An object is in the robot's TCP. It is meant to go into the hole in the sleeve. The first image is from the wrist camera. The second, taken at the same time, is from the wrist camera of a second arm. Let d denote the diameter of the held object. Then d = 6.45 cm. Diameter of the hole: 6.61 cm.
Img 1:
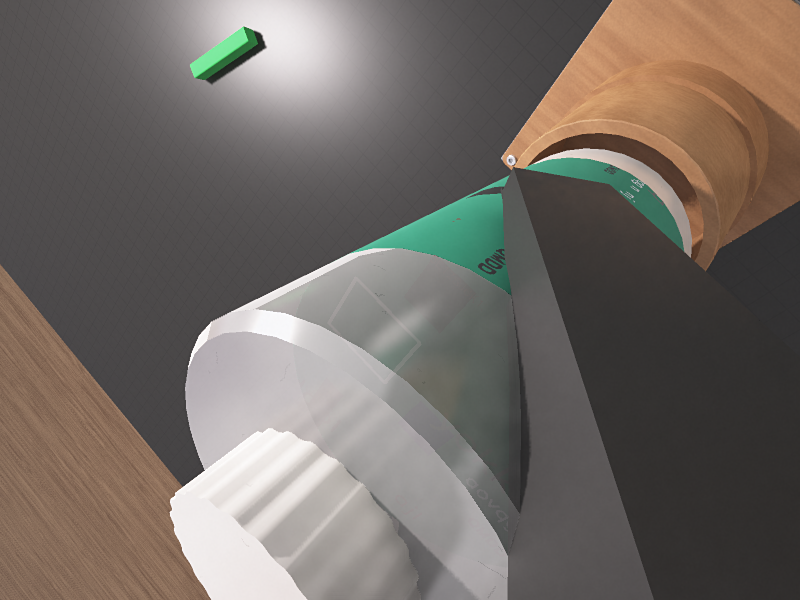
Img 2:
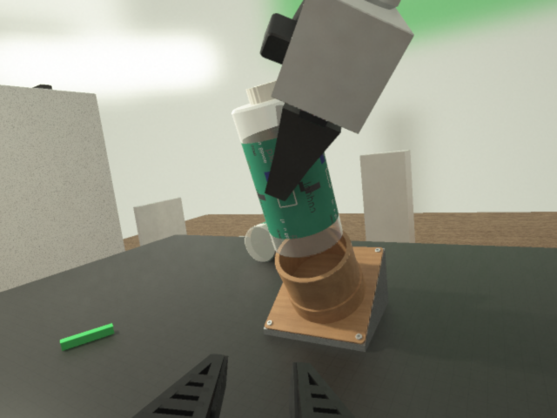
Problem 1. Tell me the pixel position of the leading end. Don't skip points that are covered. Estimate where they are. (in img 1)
(581, 245)
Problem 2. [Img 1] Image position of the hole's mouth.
(596, 224)
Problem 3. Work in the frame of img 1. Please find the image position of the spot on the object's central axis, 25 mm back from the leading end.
(558, 270)
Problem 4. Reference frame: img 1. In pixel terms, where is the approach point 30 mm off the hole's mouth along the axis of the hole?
(559, 268)
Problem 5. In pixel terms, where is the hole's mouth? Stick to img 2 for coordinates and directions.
(311, 250)
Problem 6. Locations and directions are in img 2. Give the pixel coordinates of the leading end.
(308, 239)
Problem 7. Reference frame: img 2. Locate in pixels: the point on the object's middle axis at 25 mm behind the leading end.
(301, 215)
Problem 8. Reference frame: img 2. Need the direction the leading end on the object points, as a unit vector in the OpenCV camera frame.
[0.27, 0.90, 0.34]
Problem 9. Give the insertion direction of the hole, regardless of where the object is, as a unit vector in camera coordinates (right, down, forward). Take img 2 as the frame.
[0.33, 0.76, 0.56]
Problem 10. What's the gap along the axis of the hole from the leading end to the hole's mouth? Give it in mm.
14.4 mm
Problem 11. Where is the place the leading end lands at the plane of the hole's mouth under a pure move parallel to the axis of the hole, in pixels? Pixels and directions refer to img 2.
(312, 250)
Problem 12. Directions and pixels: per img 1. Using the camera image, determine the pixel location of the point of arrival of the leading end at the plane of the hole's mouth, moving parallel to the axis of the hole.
(598, 225)
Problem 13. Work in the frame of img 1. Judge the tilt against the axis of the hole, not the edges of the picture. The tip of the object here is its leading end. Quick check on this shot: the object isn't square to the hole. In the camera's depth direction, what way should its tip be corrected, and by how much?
Toward the camera, 15.1°
